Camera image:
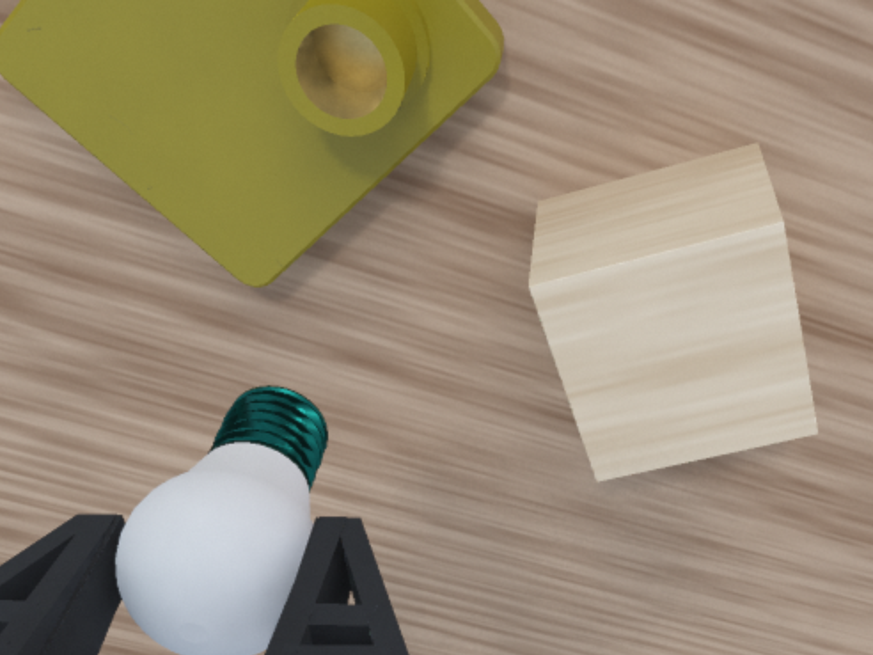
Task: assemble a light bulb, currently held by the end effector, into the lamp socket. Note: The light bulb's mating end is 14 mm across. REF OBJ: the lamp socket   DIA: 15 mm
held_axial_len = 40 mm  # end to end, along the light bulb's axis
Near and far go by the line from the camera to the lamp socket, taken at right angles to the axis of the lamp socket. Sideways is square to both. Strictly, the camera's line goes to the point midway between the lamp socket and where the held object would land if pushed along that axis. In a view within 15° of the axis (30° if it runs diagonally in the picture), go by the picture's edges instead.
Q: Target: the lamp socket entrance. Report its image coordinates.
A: (341, 72)

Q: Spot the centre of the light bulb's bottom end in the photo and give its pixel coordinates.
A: (279, 425)

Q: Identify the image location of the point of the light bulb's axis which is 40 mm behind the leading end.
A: (193, 632)

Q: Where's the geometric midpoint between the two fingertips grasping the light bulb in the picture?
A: (226, 540)

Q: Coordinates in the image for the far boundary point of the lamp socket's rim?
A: (323, 111)

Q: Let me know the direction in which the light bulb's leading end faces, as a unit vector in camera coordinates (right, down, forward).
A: [0.00, -0.65, 0.76]

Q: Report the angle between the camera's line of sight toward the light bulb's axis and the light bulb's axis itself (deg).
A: 38.2°

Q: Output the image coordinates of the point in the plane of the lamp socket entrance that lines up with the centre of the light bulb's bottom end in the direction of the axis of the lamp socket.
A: (357, 238)

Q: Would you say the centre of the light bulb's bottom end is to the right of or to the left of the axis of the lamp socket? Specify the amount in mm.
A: Right, 14.3 mm

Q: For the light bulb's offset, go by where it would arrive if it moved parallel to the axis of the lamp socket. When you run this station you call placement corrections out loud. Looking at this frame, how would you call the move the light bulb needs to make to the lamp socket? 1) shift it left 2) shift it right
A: 1

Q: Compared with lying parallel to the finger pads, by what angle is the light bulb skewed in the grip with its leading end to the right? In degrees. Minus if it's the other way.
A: 0.0

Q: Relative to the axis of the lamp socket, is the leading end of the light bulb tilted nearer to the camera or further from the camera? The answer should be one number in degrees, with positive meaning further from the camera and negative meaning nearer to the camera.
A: 0.0

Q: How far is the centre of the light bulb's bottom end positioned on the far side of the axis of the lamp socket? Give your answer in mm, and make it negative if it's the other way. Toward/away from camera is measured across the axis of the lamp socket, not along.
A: +25.4

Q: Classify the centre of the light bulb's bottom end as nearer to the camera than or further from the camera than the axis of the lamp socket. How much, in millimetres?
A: Further, 25.4 mm
